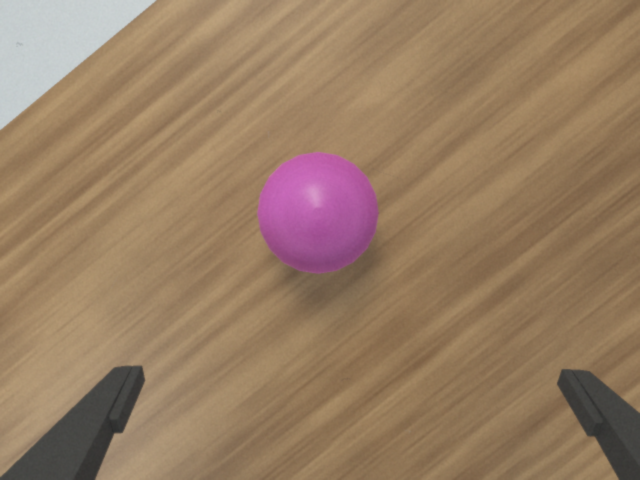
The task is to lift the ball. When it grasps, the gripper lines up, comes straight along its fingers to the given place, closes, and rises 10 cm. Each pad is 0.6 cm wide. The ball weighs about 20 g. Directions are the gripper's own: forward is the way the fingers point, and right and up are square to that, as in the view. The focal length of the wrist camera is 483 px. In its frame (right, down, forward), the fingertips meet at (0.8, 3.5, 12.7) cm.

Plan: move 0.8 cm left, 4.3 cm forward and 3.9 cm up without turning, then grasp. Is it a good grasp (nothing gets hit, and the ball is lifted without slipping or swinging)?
No.
